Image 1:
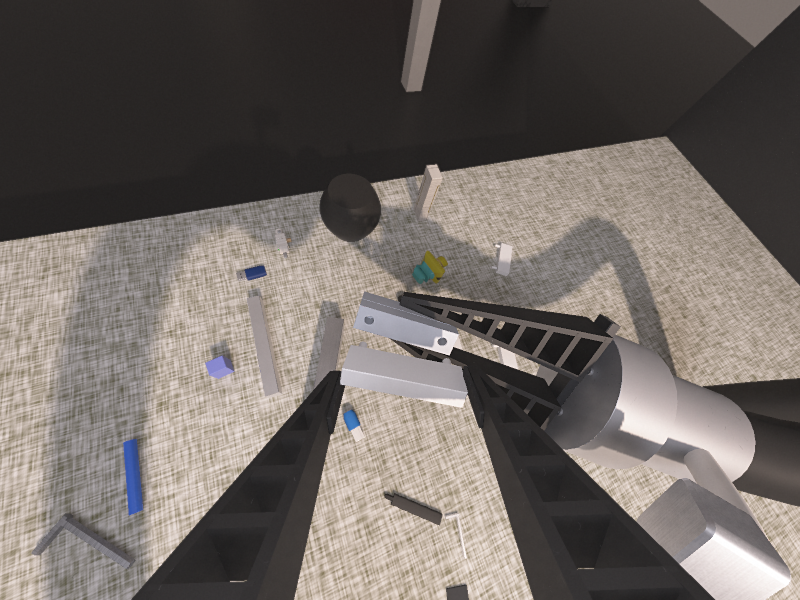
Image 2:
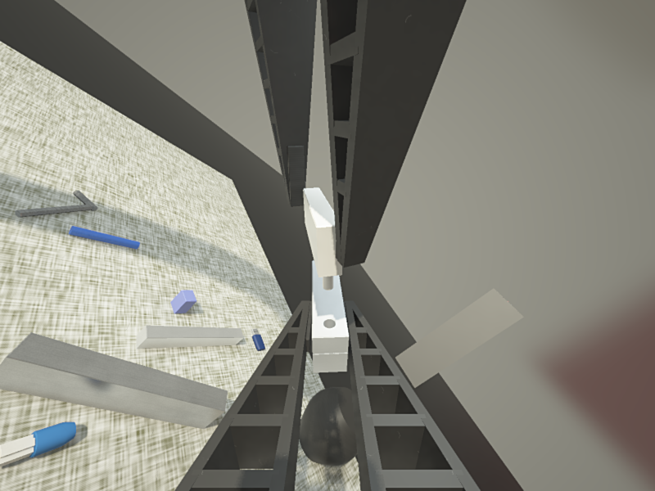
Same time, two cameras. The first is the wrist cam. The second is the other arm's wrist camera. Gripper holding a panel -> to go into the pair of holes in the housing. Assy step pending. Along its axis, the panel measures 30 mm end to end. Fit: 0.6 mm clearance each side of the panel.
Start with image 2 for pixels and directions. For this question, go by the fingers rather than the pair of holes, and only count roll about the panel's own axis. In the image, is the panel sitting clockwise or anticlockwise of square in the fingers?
clockwise
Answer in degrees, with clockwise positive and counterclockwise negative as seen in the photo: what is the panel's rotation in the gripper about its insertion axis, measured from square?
+14°
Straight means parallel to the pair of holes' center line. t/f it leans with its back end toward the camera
false
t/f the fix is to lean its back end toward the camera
true
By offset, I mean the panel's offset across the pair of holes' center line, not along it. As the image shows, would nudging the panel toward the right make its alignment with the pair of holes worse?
No
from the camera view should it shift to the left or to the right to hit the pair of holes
to the right
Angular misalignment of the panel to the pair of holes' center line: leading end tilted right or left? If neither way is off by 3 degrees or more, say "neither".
neither
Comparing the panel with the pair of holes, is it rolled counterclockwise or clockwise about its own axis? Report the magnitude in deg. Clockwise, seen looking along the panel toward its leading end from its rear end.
7 degrees counterclockwise
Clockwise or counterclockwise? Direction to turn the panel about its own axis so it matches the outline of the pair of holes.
Clockwise
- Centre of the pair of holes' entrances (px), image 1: (406, 331)
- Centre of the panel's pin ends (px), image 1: (405, 352)
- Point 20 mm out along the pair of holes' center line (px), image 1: (406, 349)
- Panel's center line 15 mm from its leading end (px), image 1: (404, 369)
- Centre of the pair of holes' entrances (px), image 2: (326, 290)
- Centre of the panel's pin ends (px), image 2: (320, 260)
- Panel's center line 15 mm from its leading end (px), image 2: (319, 233)
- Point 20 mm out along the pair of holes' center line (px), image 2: (327, 258)
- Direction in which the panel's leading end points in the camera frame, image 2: [0.02, 0.90, 0.44]
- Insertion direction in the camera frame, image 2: [-0.01, 0.88, 0.47]
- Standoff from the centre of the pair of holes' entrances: 18.7 mm
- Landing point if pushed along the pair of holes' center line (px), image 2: (320, 290)
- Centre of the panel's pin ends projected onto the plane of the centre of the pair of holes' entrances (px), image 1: (404, 336)
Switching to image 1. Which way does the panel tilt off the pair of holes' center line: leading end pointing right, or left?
Right
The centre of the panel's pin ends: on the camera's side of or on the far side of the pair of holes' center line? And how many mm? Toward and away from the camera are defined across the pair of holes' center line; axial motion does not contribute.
3.2 mm to the far side
